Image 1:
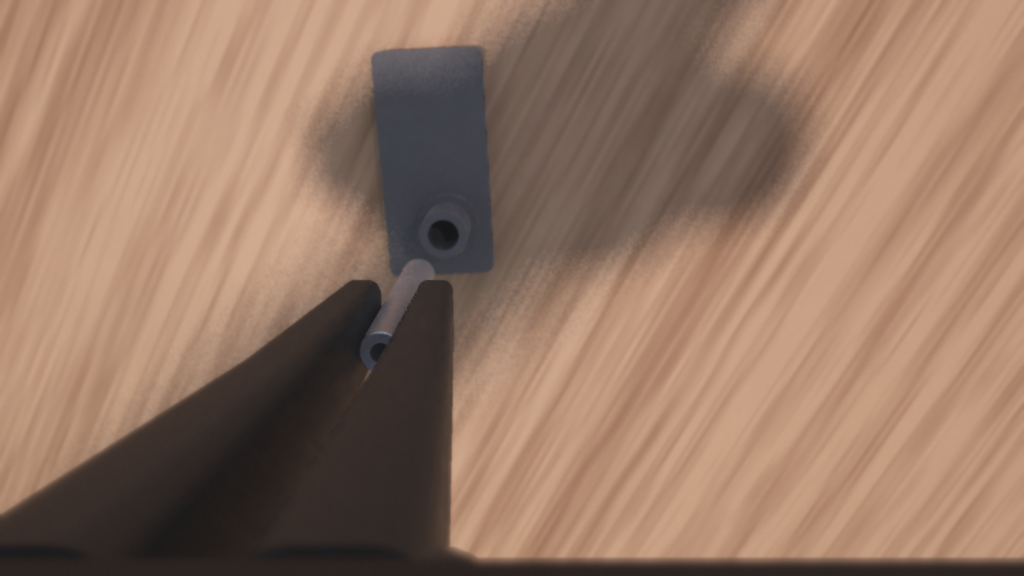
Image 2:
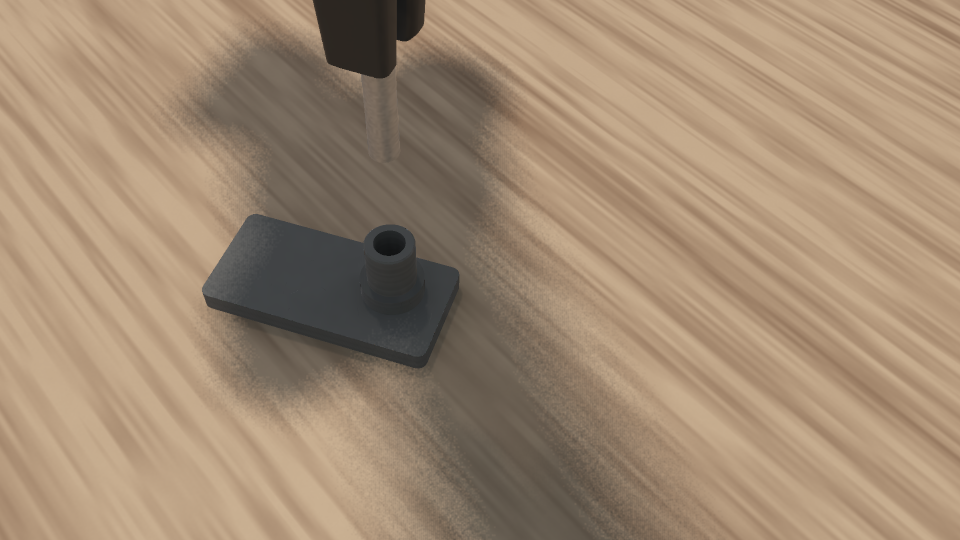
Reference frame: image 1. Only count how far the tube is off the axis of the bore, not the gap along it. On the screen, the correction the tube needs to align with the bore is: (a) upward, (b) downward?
(a) upward
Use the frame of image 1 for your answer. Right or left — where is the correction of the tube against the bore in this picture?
Right
